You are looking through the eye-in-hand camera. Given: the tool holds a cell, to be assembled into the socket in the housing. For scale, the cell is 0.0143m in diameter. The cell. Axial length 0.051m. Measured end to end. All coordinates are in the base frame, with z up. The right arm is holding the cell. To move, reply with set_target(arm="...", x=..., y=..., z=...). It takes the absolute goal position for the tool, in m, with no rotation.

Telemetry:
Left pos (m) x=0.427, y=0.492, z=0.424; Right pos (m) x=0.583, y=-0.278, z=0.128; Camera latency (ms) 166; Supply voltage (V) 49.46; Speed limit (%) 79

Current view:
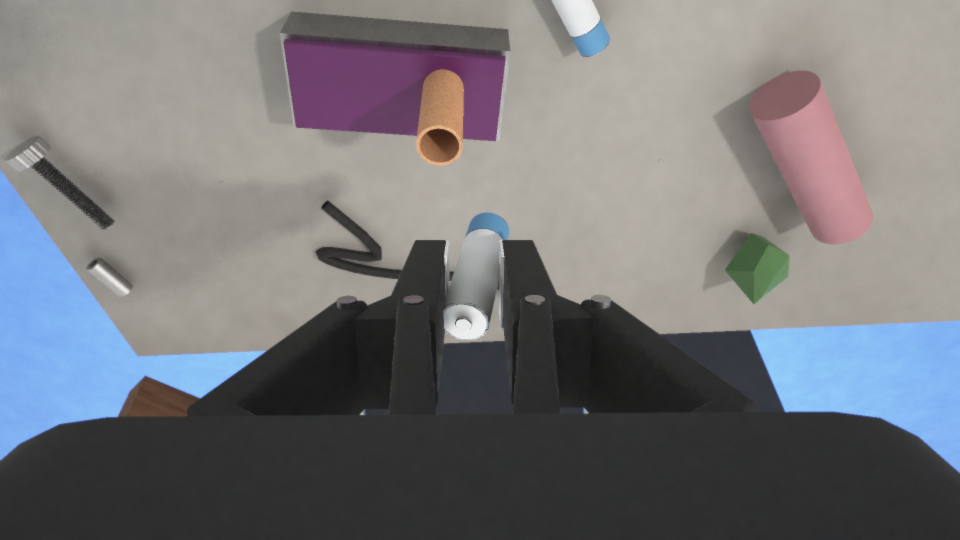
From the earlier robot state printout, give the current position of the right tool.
x=0.583, y=-0.278, z=0.128
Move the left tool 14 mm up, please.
set_target(arm="left", x=0.427, y=0.492, z=0.438)
